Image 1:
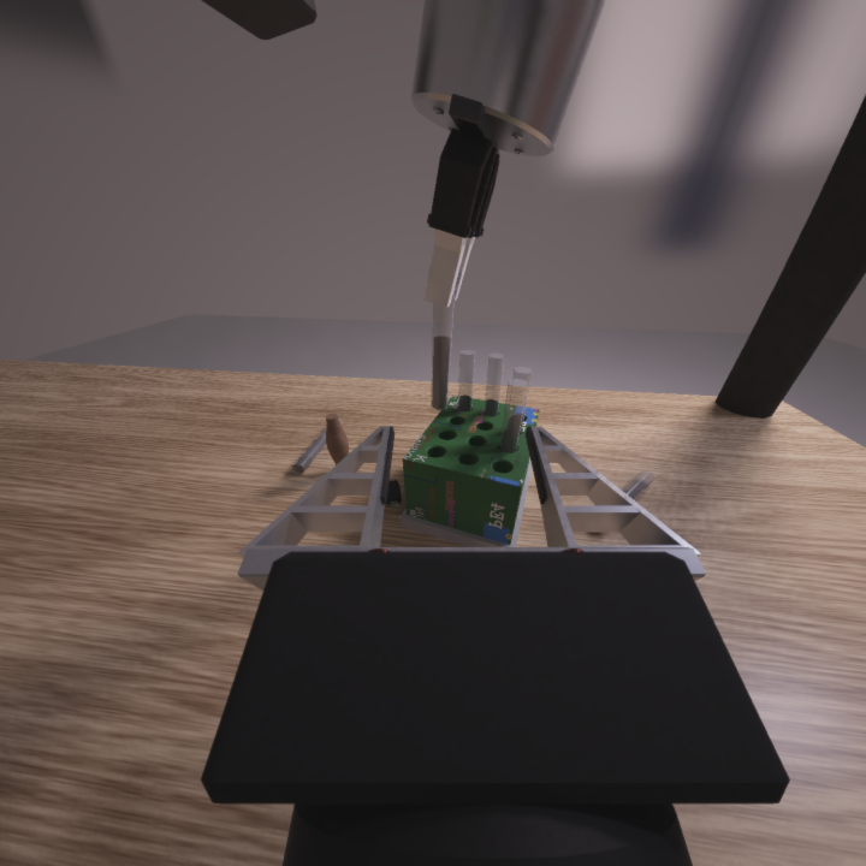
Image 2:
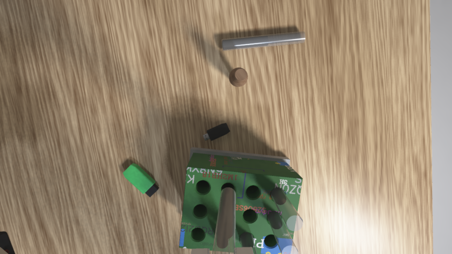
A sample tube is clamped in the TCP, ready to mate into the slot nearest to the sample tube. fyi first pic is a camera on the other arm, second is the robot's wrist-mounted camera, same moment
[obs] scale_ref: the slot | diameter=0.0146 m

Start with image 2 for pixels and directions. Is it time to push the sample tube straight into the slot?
No. Swing the sample tube's back end 4 deg right and 3 deg towards the camera, pivoting on its tip. Shift the sample tube 6.9 mm away from the camera. Then push it straight in.
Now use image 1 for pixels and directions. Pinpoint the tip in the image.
[439, 406]
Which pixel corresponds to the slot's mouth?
[446, 434]
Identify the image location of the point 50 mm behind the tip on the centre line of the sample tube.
[441, 347]
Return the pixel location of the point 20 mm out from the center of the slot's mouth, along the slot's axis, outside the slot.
[447, 414]
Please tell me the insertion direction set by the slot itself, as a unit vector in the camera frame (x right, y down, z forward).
[-0.01, 0.84, 0.55]
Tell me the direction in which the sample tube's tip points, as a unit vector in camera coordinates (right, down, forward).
[-0.04, 0.79, 0.62]
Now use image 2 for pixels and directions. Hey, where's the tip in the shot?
[228, 193]
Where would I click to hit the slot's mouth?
[227, 189]
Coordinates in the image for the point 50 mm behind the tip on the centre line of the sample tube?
[225, 226]
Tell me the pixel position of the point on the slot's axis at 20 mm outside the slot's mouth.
[228, 198]
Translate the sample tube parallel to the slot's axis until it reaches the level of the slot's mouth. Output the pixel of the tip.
[227, 183]
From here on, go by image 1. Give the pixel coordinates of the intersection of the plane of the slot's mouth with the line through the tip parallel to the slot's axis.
[439, 433]
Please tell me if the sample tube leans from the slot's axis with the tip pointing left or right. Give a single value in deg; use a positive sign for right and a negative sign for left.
-2
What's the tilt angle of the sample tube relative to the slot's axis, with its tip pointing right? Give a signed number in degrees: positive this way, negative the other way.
-2
